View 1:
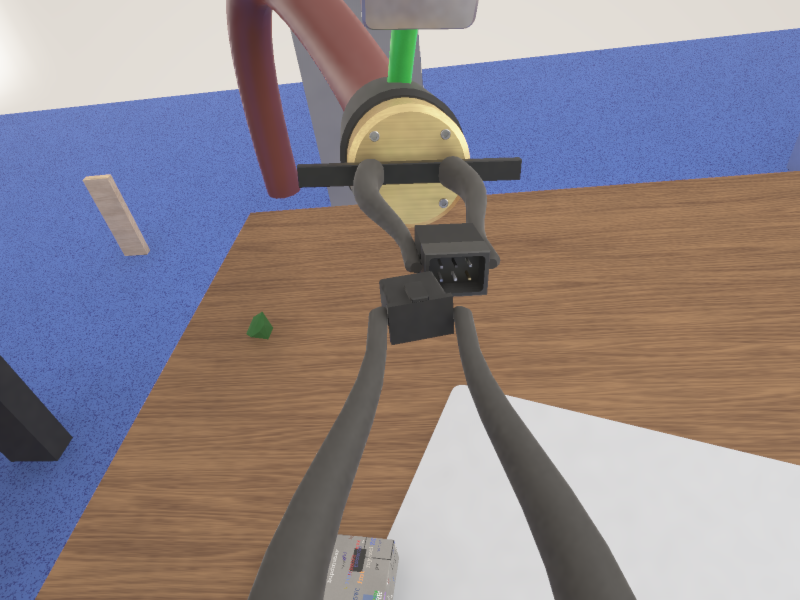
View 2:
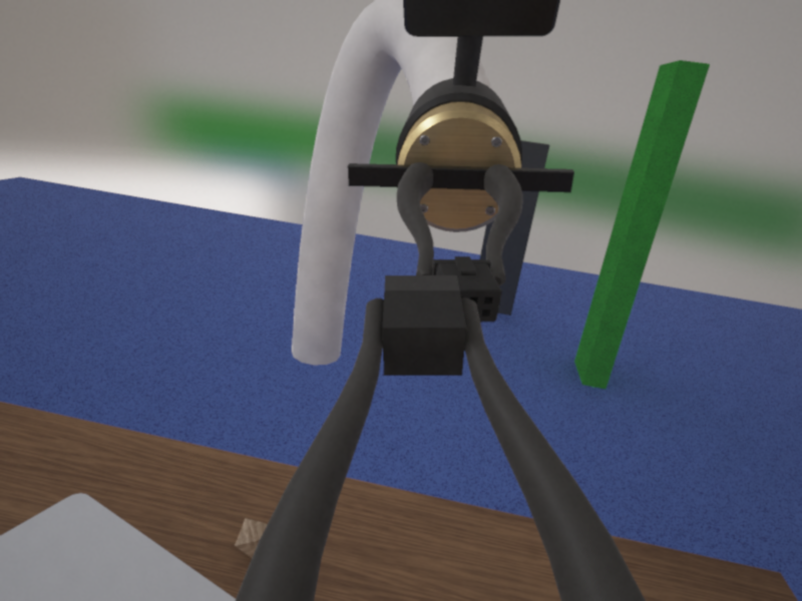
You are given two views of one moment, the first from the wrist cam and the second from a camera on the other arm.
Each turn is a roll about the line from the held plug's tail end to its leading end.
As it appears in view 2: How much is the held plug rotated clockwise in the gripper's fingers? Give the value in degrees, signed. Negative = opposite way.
4.1

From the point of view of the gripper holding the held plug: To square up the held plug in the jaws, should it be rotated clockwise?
yes
